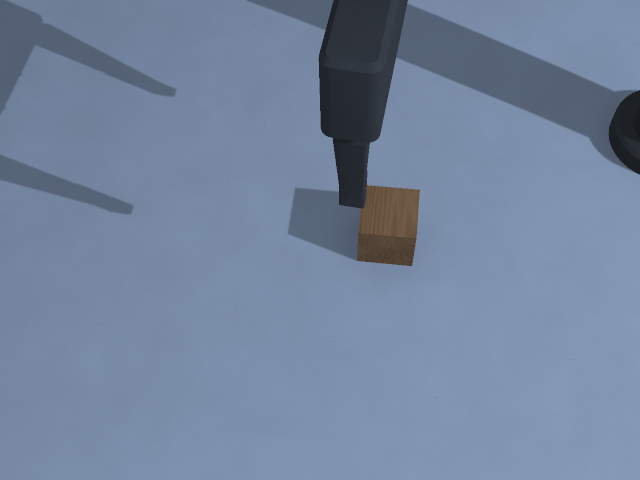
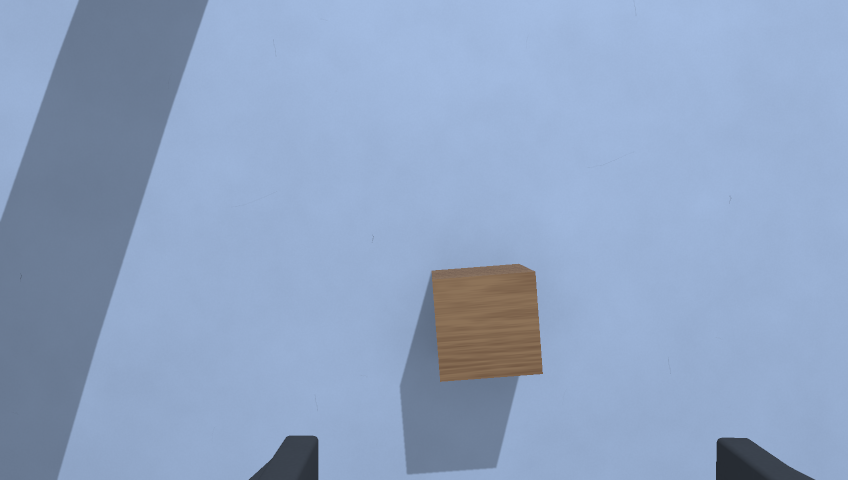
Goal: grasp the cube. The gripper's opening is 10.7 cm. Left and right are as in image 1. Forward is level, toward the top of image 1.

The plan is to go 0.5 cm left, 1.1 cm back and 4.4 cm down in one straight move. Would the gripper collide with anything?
No.
